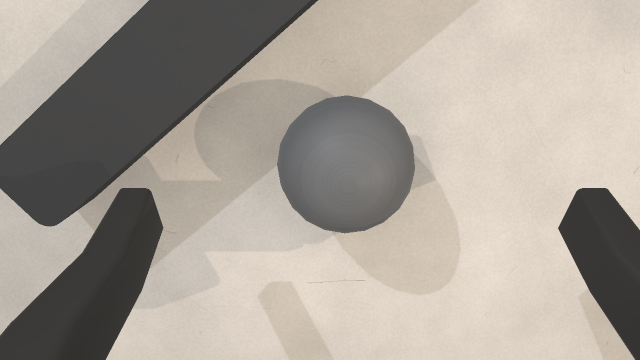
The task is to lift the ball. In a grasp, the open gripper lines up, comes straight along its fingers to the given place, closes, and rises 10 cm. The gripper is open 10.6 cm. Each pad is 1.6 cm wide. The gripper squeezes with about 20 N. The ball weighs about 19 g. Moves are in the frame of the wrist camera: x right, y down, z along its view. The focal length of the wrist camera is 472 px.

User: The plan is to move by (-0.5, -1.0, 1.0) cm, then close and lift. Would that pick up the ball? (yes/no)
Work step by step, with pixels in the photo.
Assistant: Open fingertips: (153, 171) and (531, 171)
Their height above the table: 2.5 cm
Way in: clear.
The fingers overlap it by 1.5 cm from their tips.
Width at the pads: 3.7 cm
Once gripped, the pads press on it about 10° from head-on.
Weight: about 19 g
Center of mass: (345, 164)
The pads can hold that.
Answer: yes
